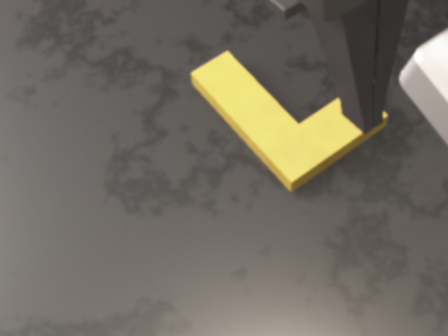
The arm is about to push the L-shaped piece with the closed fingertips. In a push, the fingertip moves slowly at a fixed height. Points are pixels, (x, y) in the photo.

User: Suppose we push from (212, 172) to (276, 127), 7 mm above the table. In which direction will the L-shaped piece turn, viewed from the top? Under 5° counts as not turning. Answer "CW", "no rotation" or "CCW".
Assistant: no rotation
